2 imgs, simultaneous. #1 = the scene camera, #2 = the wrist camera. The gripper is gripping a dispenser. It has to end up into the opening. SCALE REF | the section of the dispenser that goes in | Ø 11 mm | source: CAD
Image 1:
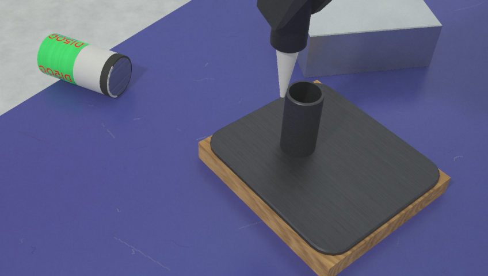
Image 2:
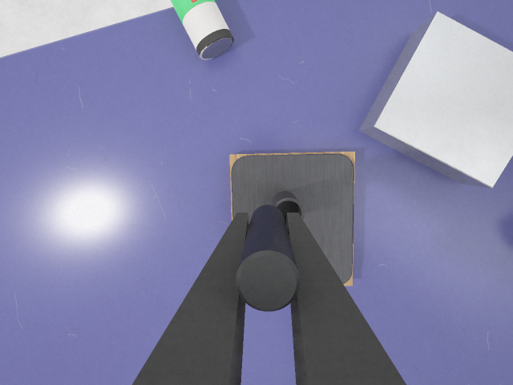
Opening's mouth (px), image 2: [288, 213]

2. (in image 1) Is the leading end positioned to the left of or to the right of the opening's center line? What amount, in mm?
10.5 mm left

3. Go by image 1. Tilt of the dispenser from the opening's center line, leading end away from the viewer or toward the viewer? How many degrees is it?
0°
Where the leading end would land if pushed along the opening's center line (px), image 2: [267, 209]
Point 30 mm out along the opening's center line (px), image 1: [312, 40]
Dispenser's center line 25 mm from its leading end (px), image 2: [267, 218]
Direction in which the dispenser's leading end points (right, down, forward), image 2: [0.03, -0.13, 0.99]

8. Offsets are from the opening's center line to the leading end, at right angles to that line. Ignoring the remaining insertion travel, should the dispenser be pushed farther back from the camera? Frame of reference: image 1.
Yes.
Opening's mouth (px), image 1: [305, 92]
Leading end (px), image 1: [282, 96]
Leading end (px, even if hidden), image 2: [267, 209]
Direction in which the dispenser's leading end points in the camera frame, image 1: [-0.04, 0.71, 0.71]
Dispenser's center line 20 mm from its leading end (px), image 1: [286, 62]
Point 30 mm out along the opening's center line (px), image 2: [292, 225]
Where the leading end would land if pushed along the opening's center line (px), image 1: [282, 98]
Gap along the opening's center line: 1.9 mm

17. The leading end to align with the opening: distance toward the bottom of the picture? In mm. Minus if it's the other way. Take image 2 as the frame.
2.7

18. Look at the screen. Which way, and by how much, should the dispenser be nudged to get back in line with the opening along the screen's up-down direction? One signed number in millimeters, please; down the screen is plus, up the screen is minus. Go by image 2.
+2.7 mm
